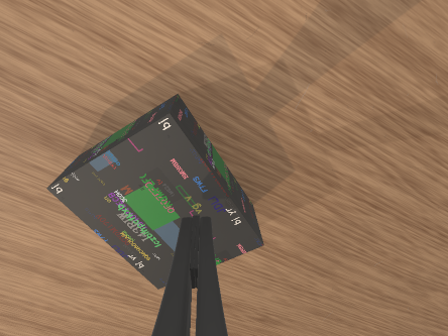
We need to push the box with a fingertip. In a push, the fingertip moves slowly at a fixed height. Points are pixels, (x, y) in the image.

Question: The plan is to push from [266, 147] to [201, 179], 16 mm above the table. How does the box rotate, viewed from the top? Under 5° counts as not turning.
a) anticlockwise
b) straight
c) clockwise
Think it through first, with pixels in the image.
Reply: In the image, it goes mostly left.
The center of mass is at [167, 198].
The push's line passes through the center of mass.
Pushing left, through the center of mass, slides it with almost no turn.
Answer: b
